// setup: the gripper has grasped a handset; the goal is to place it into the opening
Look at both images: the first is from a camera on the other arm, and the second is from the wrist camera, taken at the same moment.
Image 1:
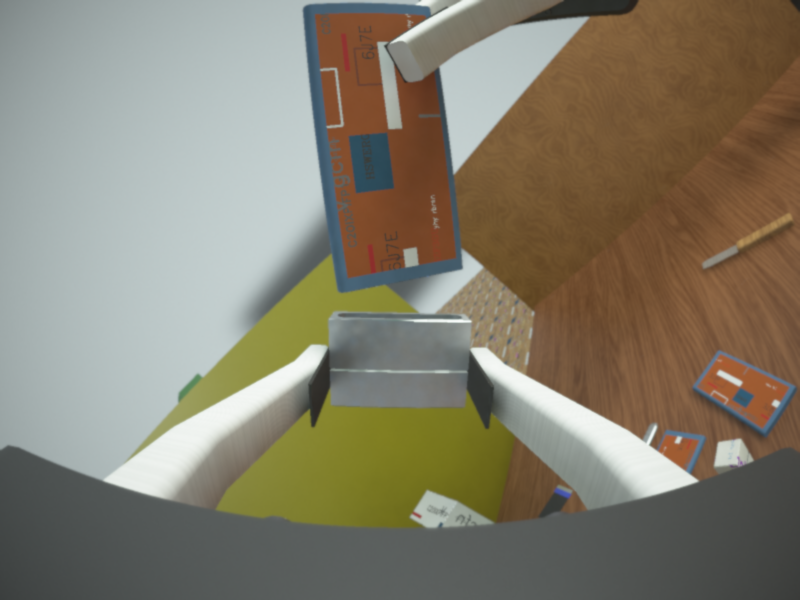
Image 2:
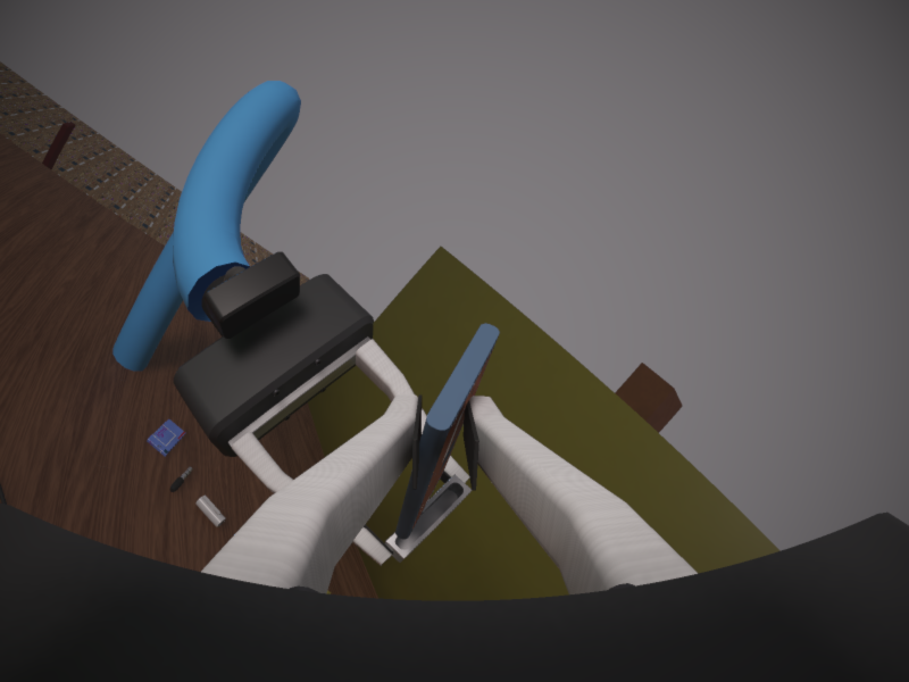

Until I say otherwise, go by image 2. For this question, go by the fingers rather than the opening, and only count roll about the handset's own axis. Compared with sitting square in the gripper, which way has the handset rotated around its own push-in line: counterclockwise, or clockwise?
It has rotated clockwise, by 24 degrees.
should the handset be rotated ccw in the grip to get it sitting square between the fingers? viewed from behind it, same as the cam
yes
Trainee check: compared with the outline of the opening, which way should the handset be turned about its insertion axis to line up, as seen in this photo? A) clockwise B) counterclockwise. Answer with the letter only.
A
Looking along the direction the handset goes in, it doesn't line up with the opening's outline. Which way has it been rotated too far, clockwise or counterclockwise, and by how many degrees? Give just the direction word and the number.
counterclockwise 17
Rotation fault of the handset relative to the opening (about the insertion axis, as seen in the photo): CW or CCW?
CCW
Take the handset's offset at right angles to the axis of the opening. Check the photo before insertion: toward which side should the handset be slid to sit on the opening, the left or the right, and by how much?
The right, 7.1 mm
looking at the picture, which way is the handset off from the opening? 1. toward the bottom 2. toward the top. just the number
2
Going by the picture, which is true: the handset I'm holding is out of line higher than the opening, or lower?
higher
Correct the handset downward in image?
Yes
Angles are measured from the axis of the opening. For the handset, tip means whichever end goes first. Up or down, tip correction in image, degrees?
Up 10°
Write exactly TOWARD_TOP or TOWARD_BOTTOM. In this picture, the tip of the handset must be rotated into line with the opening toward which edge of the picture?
TOWARD_TOP
